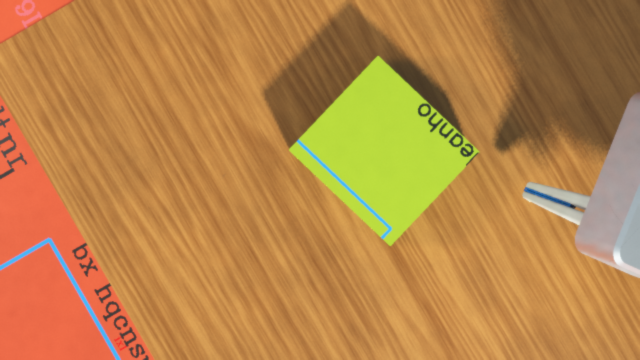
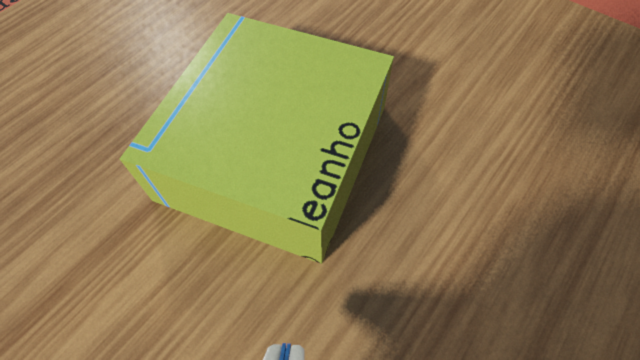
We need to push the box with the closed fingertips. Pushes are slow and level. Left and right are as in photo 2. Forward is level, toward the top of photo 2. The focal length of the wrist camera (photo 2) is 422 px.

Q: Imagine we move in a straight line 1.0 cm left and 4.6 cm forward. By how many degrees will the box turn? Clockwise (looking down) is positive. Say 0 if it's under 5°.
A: 0

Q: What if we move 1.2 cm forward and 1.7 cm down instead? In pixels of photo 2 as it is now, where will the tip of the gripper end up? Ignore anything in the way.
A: (293, 316)

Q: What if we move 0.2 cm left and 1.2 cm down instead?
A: (283, 358)
